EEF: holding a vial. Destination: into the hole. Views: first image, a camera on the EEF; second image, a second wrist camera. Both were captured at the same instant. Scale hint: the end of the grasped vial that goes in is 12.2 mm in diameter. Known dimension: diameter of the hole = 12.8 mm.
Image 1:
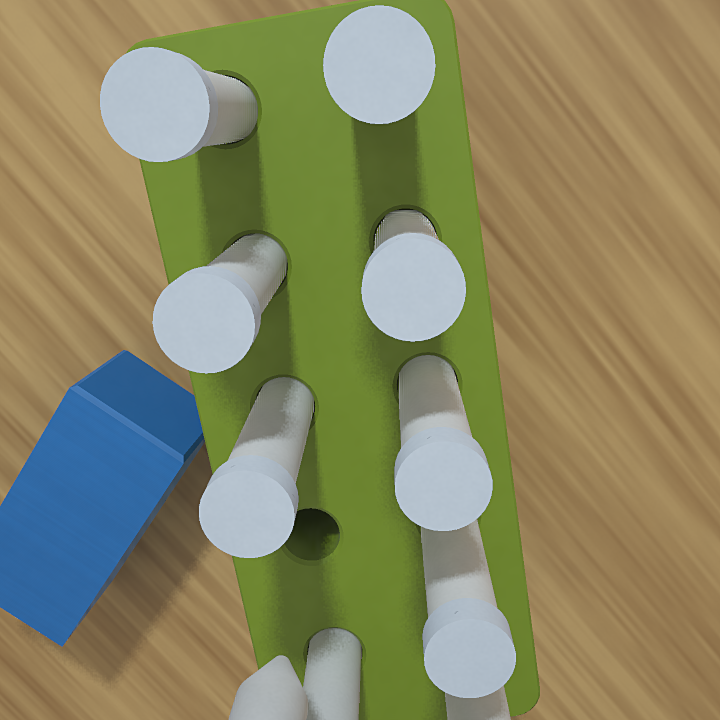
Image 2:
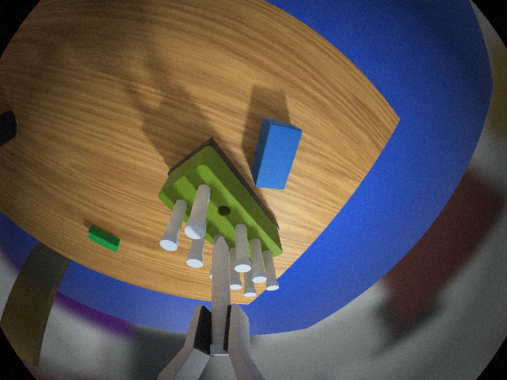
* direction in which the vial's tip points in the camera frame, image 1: [0.05, -0.27, 0.96]
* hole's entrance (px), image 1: (310, 536)
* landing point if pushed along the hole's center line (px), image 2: (223, 207)
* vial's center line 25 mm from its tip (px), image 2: (220, 263)
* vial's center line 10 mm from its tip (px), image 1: (272, 699)

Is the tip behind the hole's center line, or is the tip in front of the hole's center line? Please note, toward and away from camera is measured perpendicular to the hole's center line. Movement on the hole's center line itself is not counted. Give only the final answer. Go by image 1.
behind

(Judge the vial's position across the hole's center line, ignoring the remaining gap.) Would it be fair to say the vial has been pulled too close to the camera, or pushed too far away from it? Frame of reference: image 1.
pushed

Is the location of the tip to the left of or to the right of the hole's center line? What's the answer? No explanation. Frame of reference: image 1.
left

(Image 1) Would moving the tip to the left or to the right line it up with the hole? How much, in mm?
right, 1 mm
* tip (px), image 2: (221, 237)
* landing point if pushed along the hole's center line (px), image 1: (301, 556)
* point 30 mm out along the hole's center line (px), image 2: (222, 234)
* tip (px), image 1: (281, 662)
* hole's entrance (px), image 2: (223, 211)

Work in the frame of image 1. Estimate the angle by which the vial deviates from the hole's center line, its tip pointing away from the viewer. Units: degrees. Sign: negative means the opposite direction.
0
